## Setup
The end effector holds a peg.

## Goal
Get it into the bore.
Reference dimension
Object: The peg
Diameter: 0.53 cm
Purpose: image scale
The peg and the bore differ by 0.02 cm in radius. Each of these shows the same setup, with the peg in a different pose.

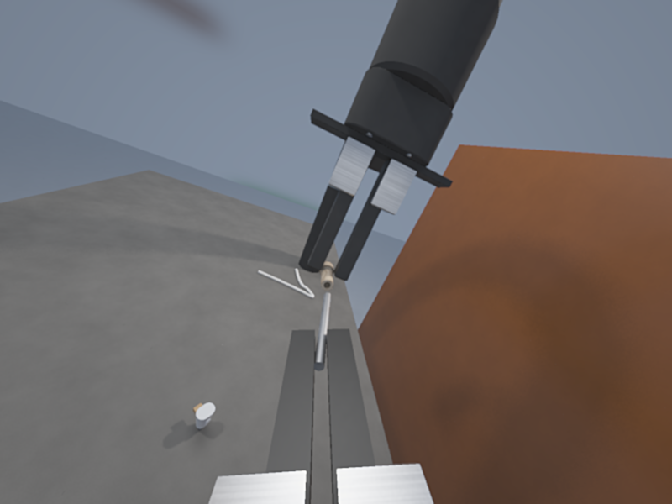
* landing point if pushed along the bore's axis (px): [327, 289]

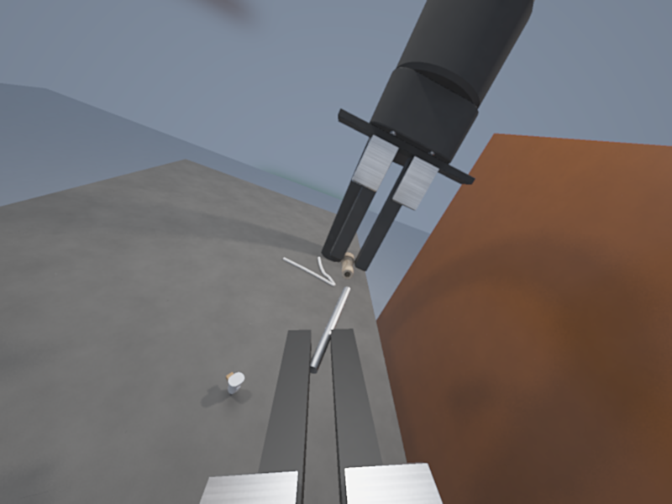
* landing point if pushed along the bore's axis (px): [347, 272]

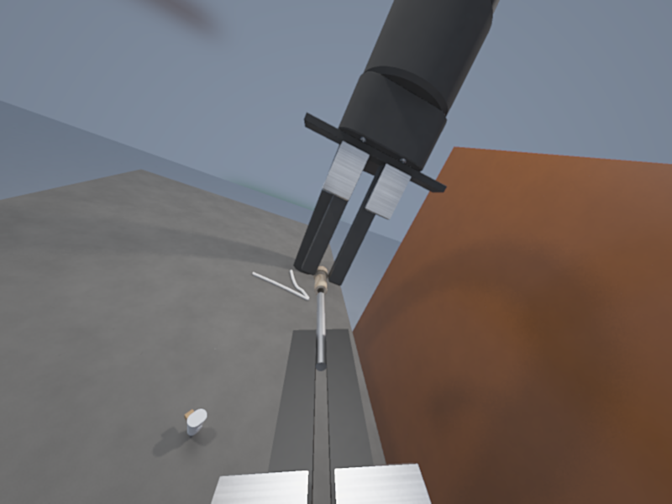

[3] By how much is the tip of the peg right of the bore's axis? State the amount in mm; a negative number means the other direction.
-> 0
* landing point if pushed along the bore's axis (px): [320, 290]

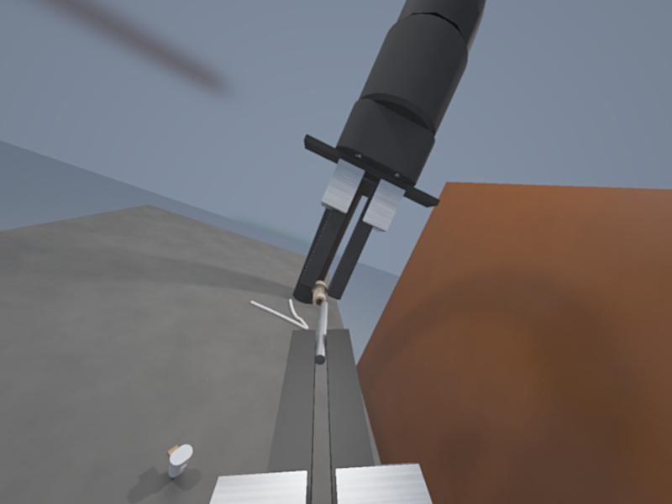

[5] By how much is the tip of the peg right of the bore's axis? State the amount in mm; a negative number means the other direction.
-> 4
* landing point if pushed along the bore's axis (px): [324, 303]

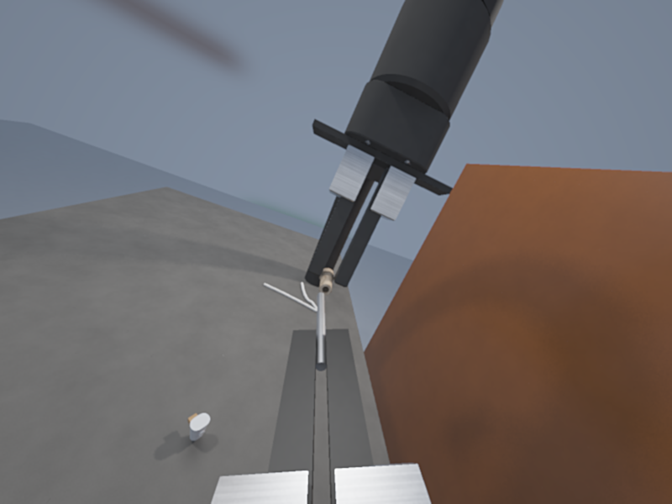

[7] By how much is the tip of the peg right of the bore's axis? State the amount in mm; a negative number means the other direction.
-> -3
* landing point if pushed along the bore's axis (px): [321, 291]

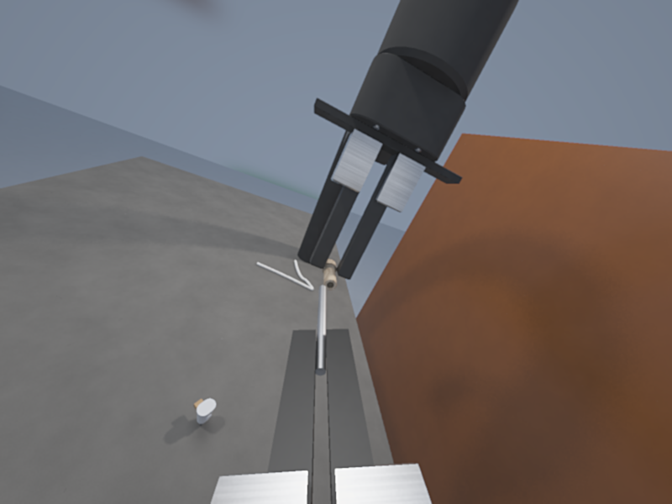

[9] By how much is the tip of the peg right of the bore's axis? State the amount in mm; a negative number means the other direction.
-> -6
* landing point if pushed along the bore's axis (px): [322, 284]

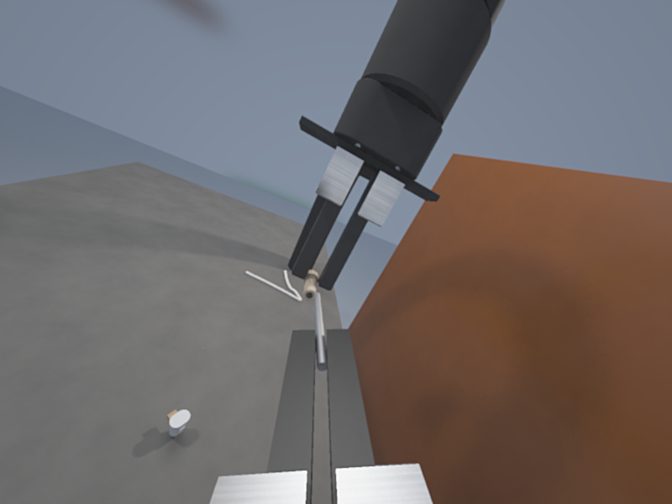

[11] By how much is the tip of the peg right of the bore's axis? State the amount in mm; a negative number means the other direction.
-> 5
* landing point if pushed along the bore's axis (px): [316, 291]
